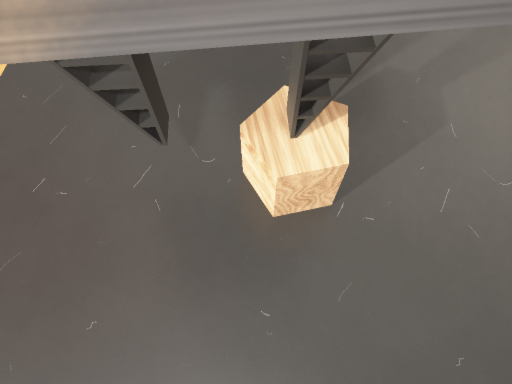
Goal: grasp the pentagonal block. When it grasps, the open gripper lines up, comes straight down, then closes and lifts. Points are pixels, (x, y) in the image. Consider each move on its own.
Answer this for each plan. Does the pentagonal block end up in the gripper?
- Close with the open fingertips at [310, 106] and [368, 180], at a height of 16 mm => No
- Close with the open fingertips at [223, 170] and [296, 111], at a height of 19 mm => Yes
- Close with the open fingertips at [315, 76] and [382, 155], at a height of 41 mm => No
